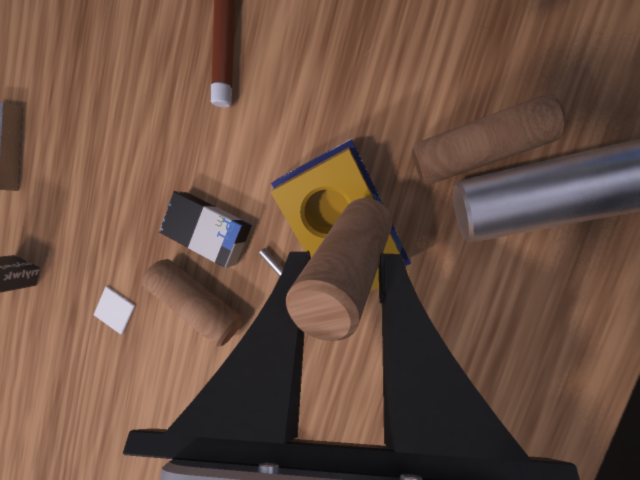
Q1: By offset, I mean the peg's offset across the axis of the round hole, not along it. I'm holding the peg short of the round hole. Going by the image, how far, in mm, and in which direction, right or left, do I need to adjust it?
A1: 19.2 mm, left
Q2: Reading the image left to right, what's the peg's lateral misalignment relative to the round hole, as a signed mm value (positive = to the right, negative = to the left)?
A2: +19.2 mm
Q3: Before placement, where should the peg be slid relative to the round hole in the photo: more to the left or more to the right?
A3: It should be slid more to the left.
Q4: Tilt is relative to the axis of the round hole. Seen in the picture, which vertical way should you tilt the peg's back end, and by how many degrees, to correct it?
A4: Up, 10°
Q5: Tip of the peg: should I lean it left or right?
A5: Left.
